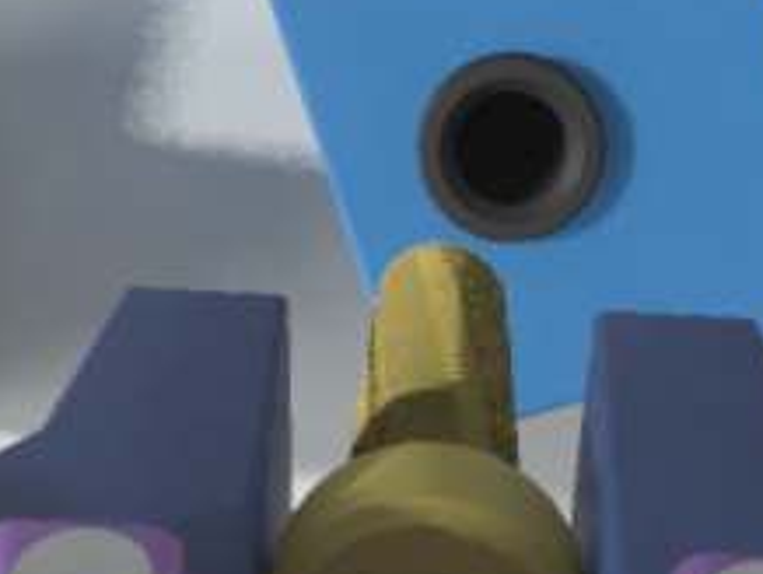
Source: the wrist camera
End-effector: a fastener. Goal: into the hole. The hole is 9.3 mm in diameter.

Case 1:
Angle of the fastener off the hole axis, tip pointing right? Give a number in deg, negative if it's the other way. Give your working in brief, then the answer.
Tip at (441, 305)
30 mm back along its center line: (433, 471)
If it were straight, that would be at (433, 471)
The difference has a component of 0.0 px left
At about 21.75 px/mm, that's 0.0 / 21.75 = 0.0 mm
Its back end leans asin(0.0 / 30) = 0° that way
Final answer: 0
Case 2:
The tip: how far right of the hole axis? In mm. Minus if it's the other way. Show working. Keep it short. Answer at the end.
Tip at (441, 305), hole at (511, 151)
Gap along the axis ≈ 44.9 mm
Pushed straight in, it lands at (448, 162)
Its miss has a component of 62.4 px left
Scale that way ≈ 12.56 px/mm
Offset = 62.4 / 12.56 = 5.0 mm
Final answer: -5.0
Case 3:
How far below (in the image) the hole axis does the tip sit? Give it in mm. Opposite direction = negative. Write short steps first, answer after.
Tip at (441, 305), hole at (511, 151)
Gap along the axis ≈ 44.9 mm
Pushed straight in, it lands at (448, 162)
Its miss has a component of 10.2 px down in the image
Scale that way ≈ 12.59 px/mm
Offset = 10.2 / 12.59 = 0.8 mm
Final answer: 0.8
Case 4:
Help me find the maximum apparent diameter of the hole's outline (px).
117 px
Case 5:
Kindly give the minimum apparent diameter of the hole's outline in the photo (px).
115 px
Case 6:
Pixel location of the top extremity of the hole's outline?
(511, 93)
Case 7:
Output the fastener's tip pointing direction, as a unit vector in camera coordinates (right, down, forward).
[0.00, -0.37, 0.93]
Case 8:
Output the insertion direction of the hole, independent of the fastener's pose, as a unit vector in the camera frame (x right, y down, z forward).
[0.00, -0.37, 0.93]
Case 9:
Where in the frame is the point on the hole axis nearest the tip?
(525, 292)
